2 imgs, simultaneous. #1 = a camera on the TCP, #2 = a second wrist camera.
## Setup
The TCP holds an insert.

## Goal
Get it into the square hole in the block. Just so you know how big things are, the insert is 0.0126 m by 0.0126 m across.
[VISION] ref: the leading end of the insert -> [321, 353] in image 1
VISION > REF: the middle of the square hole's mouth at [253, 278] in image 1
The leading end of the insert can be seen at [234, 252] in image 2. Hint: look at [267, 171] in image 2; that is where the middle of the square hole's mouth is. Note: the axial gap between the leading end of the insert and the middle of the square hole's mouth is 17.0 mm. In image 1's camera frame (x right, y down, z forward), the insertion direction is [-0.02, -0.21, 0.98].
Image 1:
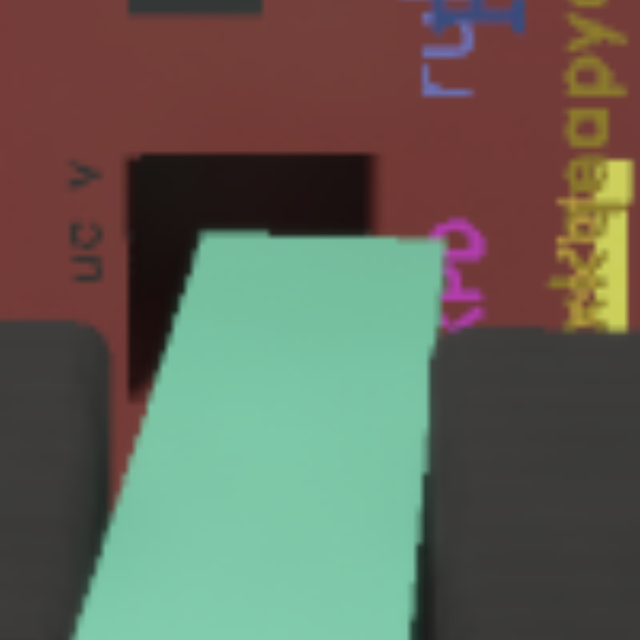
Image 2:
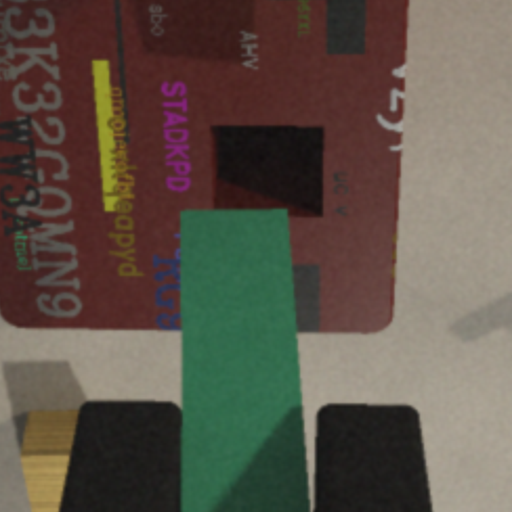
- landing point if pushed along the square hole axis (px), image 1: [314, 283]
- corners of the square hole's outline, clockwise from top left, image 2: [209, 124], [324, 126], [322, 217], [213, 215]
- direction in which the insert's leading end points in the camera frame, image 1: [0.05, -0.23, 0.97]
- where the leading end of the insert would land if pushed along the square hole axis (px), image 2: [240, 169]
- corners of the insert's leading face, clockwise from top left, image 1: [203, 233], [444, 239], [439, 471], [201, 465]
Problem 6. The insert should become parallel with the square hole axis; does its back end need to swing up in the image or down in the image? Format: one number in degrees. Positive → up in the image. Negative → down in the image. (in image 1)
+1
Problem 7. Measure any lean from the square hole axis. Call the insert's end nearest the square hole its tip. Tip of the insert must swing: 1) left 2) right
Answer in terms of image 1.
1
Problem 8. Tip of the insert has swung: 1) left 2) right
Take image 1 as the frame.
2
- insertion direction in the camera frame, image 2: [0.03, -0.67, 0.74]
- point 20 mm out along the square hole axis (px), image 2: [261, 270]
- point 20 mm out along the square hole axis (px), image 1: [256, 361]
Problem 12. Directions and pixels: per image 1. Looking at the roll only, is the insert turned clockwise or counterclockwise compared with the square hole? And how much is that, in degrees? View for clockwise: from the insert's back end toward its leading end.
clockwise, 1 deg
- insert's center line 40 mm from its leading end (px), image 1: [279, 583]
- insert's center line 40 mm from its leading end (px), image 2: [243, 483]
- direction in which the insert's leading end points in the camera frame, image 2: [-0.04, -0.65, 0.76]
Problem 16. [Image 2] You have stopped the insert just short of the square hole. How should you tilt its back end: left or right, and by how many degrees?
Left, 4°
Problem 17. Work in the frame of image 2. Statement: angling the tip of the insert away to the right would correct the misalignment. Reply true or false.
true
